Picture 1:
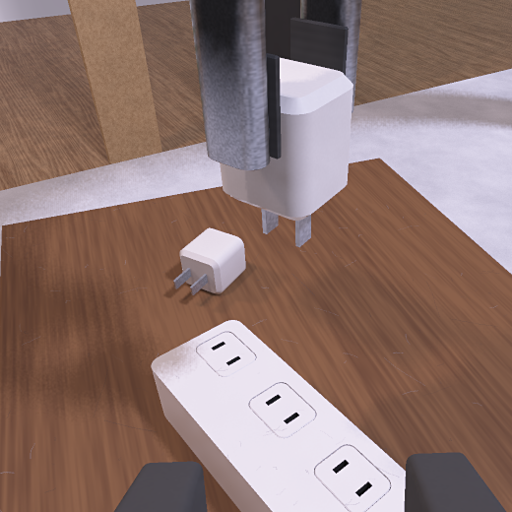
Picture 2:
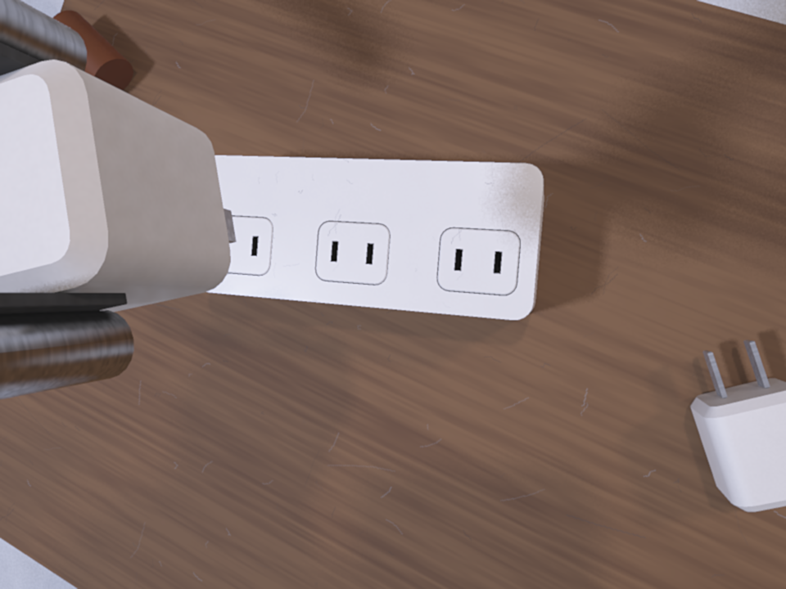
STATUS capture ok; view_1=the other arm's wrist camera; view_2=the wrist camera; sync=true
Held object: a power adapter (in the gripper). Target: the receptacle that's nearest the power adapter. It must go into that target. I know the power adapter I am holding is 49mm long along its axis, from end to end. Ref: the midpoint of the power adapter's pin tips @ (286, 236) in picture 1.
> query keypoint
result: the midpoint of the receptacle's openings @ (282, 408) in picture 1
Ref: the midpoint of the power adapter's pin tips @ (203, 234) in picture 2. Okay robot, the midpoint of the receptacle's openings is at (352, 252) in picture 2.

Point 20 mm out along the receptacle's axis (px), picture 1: (281, 378)
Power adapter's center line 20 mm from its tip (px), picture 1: (285, 179)
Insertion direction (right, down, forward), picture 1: [-0.01, 0.74, 0.67]
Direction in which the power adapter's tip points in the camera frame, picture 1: [0.00, 0.73, 0.68]
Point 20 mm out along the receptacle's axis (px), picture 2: (331, 248)
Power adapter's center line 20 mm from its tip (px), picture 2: (135, 220)
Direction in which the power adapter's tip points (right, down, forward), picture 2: [0.25, 0.02, 0.97]
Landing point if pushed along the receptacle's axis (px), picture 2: (347, 259)
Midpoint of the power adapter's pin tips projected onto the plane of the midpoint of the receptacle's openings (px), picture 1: (288, 407)
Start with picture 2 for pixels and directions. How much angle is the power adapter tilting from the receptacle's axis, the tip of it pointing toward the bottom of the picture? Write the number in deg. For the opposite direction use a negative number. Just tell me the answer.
1
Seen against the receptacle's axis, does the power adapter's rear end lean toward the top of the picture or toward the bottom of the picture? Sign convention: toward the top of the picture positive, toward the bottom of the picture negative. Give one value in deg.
1
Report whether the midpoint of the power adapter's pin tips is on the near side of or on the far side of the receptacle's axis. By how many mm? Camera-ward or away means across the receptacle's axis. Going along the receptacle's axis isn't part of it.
Far side, 1.1 mm
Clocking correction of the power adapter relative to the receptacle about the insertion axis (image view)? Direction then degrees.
CW 16 deg
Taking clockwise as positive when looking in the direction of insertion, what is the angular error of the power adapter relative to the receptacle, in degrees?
-16°
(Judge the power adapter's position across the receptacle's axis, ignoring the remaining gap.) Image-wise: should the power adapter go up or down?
Up
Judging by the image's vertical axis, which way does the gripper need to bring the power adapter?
Up
